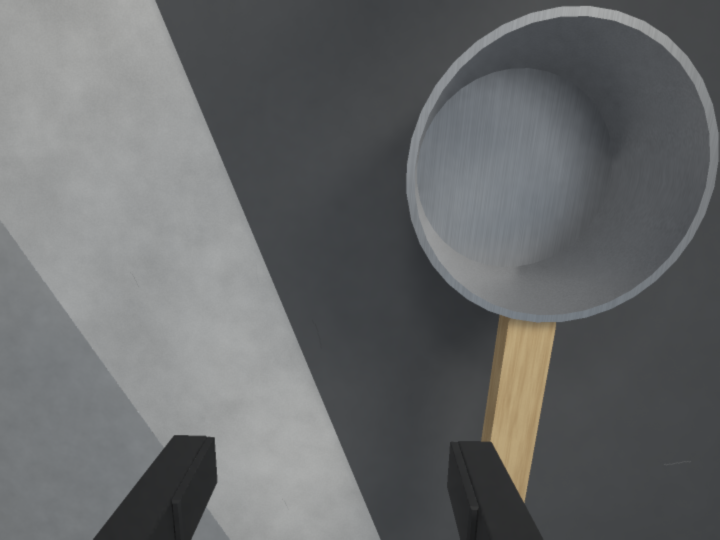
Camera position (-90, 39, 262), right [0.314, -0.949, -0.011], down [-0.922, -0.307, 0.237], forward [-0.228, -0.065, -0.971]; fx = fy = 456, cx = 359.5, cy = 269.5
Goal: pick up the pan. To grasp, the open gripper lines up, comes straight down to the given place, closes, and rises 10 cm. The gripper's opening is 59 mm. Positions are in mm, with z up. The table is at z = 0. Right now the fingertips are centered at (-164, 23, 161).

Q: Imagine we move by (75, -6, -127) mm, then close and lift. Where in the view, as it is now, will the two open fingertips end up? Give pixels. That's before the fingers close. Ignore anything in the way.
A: (348, 169) and (468, 171)

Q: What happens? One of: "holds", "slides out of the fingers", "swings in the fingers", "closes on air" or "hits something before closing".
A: holds

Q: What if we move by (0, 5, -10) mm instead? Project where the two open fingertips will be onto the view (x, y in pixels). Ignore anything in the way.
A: (211, 430) and (425, 435)

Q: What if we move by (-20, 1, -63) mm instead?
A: (252, 399) and (399, 402)

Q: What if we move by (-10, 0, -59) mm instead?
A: (258, 382) and (411, 385)

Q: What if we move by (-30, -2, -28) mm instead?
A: (227, 480) and (406, 484)

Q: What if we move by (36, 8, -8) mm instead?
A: (231, 312) and (465, 316)

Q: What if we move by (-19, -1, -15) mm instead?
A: (221, 480) and (421, 484)

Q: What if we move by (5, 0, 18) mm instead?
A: (196, 492) and (471, 497)
